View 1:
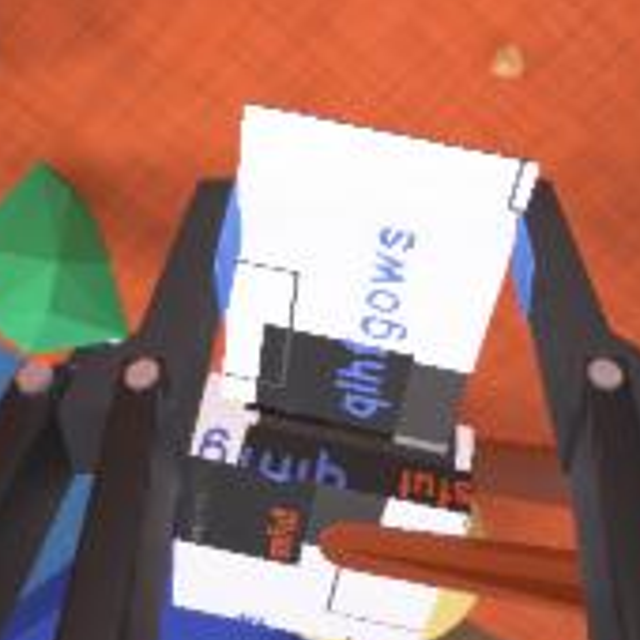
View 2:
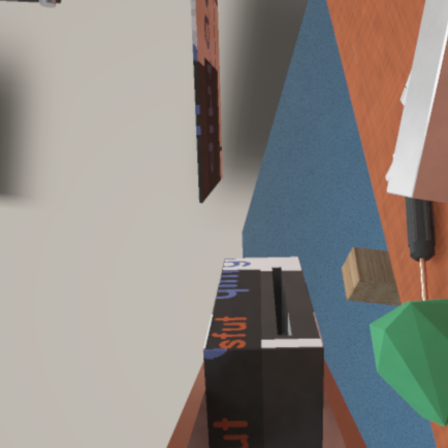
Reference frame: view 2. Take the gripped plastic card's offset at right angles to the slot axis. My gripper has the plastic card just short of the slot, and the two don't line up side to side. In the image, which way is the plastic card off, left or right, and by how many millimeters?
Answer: Left, 16.2 mm
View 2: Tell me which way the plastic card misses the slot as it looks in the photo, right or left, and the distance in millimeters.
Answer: Left, 16.2 millimeters
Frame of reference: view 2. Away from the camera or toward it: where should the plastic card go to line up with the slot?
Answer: Toward it
